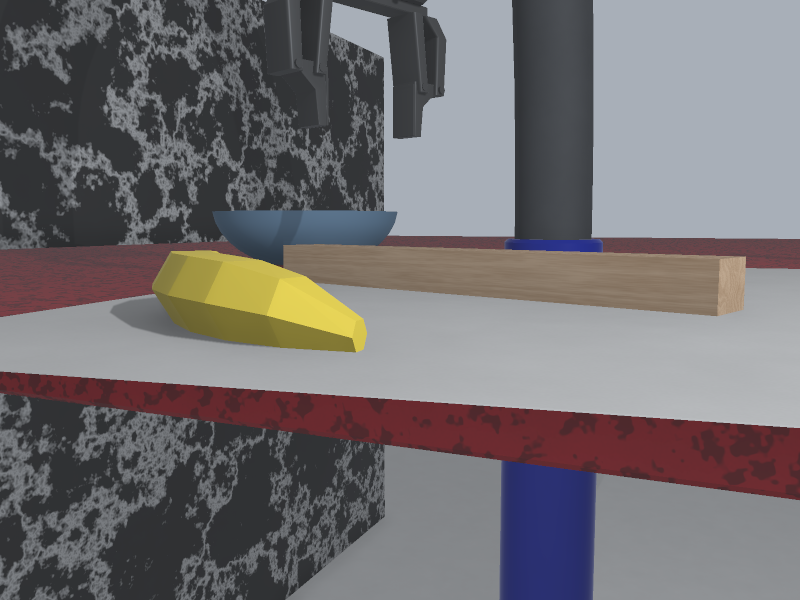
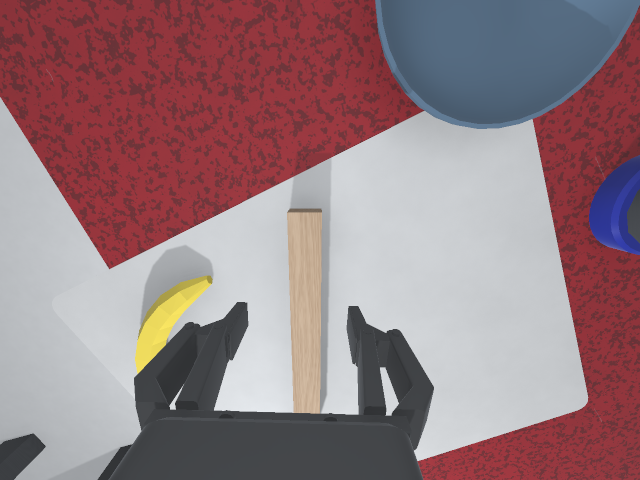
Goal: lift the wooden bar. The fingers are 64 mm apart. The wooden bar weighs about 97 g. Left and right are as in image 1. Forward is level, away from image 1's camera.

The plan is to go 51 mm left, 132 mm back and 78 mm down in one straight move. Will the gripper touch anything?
Yes.
